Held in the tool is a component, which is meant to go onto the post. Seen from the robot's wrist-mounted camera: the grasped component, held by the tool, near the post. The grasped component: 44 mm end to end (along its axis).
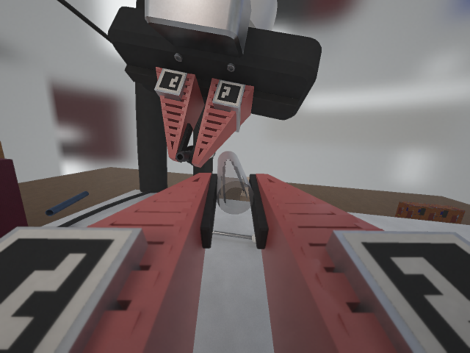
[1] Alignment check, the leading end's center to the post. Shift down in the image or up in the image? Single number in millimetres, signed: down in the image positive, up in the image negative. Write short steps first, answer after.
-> Leading end at (228, 161), post at (179, 157)
Gap along the axis ≈ 7.2 mm
Pushed straight on, it lands at (228, 160)
Its miss has a component of 2.9 px down in the image
Scale that way ≈ 1.7 px/mm
Offset = 2.9 / 1.7 = 1.7 mm
Final answer: -1.7
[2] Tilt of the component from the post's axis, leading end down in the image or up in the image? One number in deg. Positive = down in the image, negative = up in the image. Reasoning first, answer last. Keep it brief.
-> Leading end at (228, 161)
30 mm back along its center line: (232, 181)
If it were straight, that would be at (222, 168)
The difference has a component of 13.9 px down in the image
At about 2.64 px/mm, that's 13.9 / 2.64 = 5.3 mm
Its back end leans asin(5.3 / 30) = 10° that way, so its leading end points up in the image
Final answer: -10
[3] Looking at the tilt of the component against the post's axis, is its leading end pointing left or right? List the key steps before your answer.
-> Leading end at (228, 161)
30 mm back along its center line: (232, 181)
If it were straight, that would be at (222, 168)
The difference has a component of 9.5 px right
At about 2.67 px/mm, that's 9.5 / 2.67 = 3.6 mm
Its back end leans asin(3.6 / 30) = 7° that way, so its leading end points left
Final answer: left
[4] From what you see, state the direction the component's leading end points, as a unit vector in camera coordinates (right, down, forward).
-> [-0.07, -0.35, 0.93]
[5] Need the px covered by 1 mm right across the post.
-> 1.7
